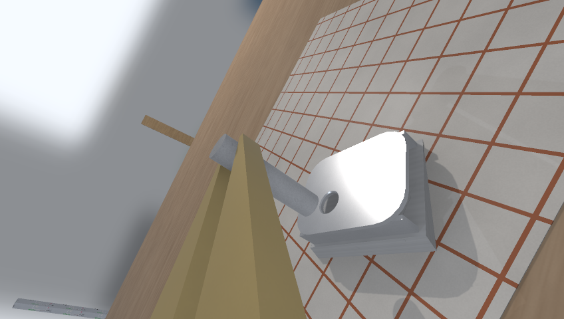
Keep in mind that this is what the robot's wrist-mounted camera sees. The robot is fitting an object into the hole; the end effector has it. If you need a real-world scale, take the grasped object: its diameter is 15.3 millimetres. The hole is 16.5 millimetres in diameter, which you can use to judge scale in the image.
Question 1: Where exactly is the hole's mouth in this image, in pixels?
(328, 202)
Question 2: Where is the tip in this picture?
(309, 205)
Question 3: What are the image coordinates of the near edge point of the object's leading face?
(315, 209)
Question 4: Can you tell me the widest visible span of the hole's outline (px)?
24
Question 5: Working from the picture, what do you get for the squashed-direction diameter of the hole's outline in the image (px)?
14
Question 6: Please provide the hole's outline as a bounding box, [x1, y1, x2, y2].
[320, 191, 337, 212]
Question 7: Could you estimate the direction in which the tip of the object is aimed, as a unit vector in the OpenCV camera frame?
[0.75, 0.53, 0.39]
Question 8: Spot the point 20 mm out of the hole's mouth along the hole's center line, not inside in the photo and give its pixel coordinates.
(308, 188)
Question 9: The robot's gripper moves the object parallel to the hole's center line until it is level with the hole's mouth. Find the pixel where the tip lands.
(331, 219)
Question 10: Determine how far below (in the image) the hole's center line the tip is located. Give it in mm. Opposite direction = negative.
9
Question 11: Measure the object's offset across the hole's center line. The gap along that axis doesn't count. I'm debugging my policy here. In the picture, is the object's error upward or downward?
Downward
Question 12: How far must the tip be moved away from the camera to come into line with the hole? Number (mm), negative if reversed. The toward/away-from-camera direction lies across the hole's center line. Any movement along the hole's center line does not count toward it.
13
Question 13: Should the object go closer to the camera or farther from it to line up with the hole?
Farther
